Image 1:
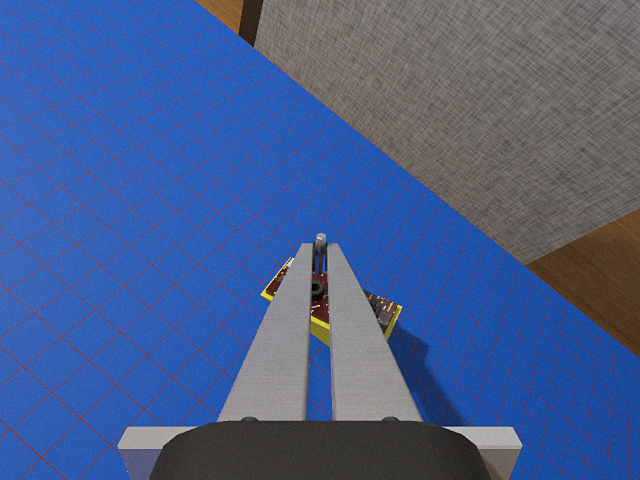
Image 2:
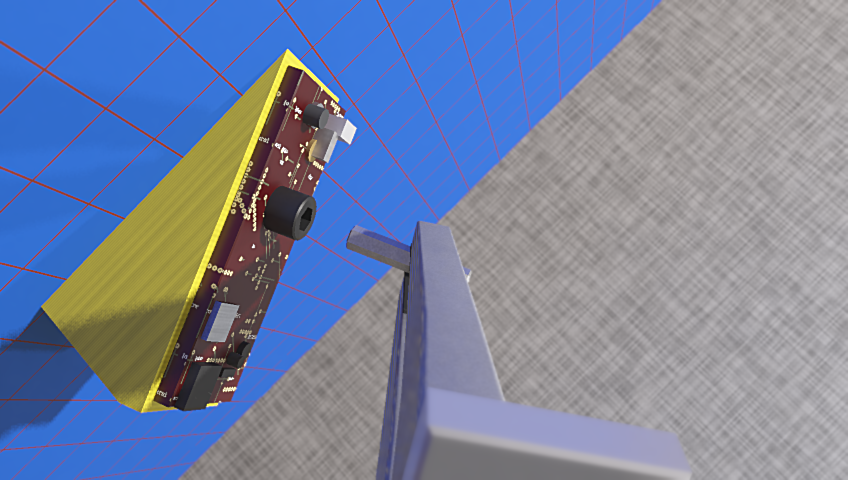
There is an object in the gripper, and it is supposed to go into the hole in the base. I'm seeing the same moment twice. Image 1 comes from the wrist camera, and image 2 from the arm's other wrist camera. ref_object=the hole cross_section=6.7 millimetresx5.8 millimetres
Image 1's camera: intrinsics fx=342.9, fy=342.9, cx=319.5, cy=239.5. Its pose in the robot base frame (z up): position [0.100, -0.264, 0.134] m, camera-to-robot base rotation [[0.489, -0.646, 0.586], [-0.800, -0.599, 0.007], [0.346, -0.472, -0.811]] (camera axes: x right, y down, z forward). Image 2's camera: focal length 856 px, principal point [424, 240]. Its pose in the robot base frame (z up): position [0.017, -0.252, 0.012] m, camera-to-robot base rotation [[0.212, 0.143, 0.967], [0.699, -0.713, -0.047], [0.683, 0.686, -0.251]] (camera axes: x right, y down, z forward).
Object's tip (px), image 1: [317, 272]
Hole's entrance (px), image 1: [315, 287]
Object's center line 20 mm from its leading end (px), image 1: [320, 249]
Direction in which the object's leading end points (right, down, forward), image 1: [-0.07, 0.76, 0.65]
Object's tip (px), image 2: [350, 236]
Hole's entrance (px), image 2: [305, 219]
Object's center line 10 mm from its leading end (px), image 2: [388, 251]
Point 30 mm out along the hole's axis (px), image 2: [419, 262]
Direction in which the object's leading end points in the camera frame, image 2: [-0.93, -0.36, 0.10]
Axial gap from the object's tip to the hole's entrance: 11 mm
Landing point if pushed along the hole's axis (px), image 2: [311, 221]
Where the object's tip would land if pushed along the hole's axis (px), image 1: [318, 282]

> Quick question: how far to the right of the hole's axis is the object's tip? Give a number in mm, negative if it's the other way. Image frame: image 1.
+2

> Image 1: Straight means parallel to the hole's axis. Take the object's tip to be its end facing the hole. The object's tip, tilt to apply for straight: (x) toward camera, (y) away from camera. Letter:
y

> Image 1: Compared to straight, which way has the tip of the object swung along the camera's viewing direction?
Toward the camera

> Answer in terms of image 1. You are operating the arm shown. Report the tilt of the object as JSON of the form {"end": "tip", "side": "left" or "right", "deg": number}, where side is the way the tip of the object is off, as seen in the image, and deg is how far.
{"end": "tip", "side": "left", "deg": 4.8}

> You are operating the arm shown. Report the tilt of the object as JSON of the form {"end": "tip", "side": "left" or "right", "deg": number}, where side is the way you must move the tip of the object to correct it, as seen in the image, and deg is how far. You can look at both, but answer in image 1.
{"end": "tip", "side": "right", "deg": 4.8}

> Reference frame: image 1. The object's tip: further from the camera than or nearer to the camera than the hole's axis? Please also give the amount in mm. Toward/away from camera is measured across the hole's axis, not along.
4 mm further

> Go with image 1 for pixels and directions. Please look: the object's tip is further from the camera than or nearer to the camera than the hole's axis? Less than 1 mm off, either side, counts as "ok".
Further
